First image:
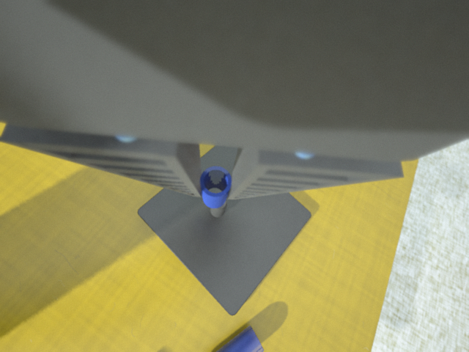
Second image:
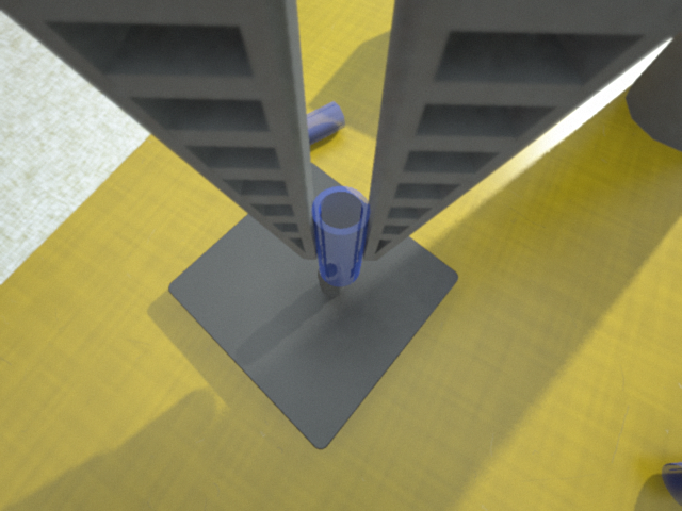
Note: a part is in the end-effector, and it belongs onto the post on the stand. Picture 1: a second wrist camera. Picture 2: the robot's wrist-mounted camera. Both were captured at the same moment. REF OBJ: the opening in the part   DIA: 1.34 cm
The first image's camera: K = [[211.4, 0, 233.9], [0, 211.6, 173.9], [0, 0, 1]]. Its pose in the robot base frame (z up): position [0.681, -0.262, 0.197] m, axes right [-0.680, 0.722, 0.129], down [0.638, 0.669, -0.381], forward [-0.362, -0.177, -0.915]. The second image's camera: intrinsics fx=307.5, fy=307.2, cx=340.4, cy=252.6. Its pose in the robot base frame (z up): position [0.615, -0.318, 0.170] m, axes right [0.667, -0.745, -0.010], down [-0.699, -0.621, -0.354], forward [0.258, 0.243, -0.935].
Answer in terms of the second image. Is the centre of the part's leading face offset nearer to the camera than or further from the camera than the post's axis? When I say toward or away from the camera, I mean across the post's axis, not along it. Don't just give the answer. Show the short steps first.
The second image: leading end at [339, 267], post at [330, 269]
The first image: leading end at [214, 196], post at [219, 202]
Let g be the gap along the axis, d the offset away from the second image's camera, and s the offset to the right in the second image
s ≈ 4.2 mm
In the second image it looks 0.3 mm out along the axis: 0.31 g + 0.95 d - 0.05 s = 0.3
In the first image it looks 3.1 mm out along the axis: 0.27 g - 0.93 d - 0.26 s = 3.1
Solving: g = 8.2 mm, d = -2.1 mm
So: Nearer
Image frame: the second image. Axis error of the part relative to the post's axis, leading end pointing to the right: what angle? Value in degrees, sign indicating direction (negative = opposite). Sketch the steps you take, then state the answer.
Leading end at [339, 267]
30 mm back along its center line: [340, 232]
If it were straight, that would be at [338, 240]
The difference has a component of 2.6 px to the right
At about 2.94 px/mm, that's 2.6 / 2.94 = 0.9 mm
Its back end leans asin(0.9 / 30) = 2° that way, so its leading end points to the left
So: -2
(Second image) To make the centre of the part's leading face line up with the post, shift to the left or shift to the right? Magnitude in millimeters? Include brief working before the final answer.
Leading end at [339, 267], post at [330, 269]
Gap along the axis ≈ 8.5 mm
Pushed straight on, it lands at [340, 273]
Its miss has a component of 9.3 px to the right
Scale that way ≈ 2.19 px/mm
Offset = 9.3 / 2.19 = 4.2 mm
So: Left, 4.2 mm
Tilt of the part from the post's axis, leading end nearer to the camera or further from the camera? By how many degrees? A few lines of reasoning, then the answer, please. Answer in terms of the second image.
If it were straight, the part would be seen about 18° from end-on
It's seen about 23° from end-on
Its back end leans 23 - 18 = 5° further from the camera, so its leading end points nearer to the camera
So: Nearer, 5°
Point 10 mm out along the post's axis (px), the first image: [220, 198]
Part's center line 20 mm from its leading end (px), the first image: [215, 190]
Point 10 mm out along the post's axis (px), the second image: [329, 262]
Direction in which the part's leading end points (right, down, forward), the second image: [-0.01, 0.44, 0.90]
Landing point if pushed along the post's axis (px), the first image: [214, 199]
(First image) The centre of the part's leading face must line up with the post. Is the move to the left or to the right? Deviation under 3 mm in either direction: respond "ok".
Right
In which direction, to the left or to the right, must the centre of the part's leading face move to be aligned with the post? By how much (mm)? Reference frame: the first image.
Right, 4.6 mm
